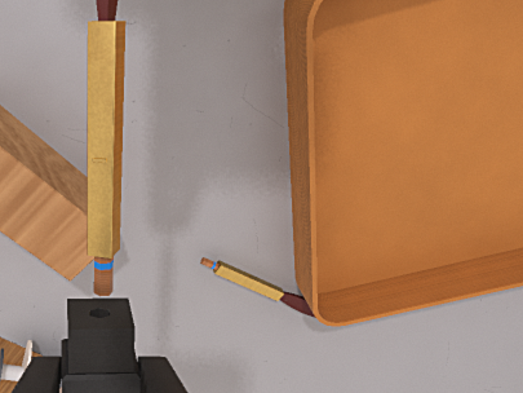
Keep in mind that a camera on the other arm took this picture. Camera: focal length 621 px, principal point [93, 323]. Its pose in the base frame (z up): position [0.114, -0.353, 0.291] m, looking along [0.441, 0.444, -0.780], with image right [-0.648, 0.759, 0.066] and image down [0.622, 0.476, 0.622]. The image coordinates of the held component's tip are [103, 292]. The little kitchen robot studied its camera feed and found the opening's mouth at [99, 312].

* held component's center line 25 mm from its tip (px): [104, 182]
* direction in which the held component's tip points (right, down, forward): [0.00, 0.89, 0.46]
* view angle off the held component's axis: 66 degrees
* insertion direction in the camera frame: [0.00, 0.88, 0.47]
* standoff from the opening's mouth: 2.0 mm
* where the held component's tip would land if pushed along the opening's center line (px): [103, 300]
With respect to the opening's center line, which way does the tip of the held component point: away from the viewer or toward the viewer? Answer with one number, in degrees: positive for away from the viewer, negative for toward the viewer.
-1
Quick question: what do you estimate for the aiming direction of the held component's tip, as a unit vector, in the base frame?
[0.76, 0.62, 0.20]
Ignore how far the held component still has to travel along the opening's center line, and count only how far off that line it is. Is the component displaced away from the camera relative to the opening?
Yes
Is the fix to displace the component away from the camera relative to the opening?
No
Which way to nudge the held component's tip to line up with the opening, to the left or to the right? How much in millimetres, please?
0.8 mm left
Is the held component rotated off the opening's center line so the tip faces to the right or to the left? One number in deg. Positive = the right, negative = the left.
0
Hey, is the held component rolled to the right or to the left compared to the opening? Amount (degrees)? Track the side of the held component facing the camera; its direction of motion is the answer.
Unclear from this view: somewhere between 47 degrees left and 16 degrees left. A closer look or another angle would help.
